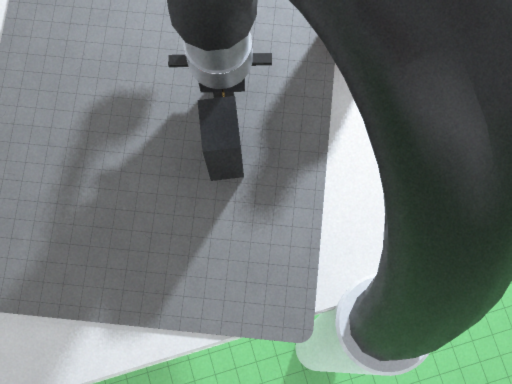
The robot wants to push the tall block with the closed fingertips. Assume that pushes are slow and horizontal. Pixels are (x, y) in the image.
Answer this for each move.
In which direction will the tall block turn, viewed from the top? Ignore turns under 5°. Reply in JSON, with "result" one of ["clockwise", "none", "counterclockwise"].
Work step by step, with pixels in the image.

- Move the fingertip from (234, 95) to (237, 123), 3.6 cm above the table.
Center of mass: (222, 141)
Looking along the push, its line passes 1.6 cm left of the center of mass.
Pushing on the left turns it clockwise.
Answer: {"result": "clockwise"}
